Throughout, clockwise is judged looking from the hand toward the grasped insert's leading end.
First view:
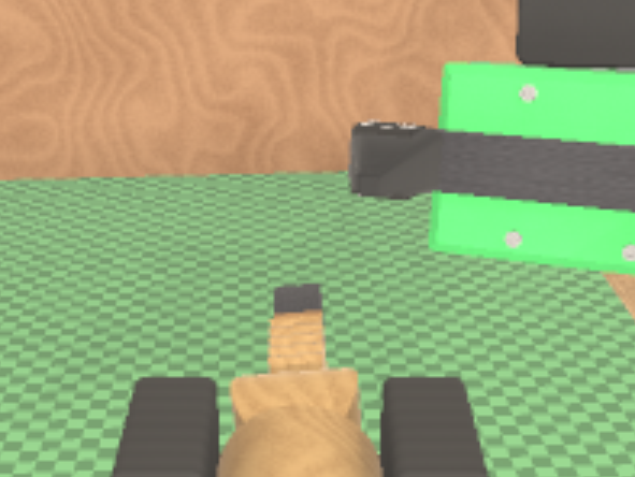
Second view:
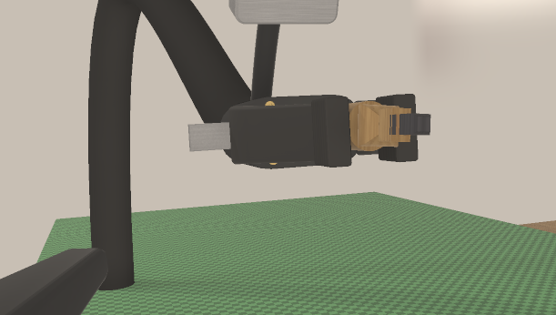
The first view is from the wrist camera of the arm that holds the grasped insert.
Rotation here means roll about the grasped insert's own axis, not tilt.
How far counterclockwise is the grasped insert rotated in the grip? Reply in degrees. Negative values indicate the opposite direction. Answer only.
5.1
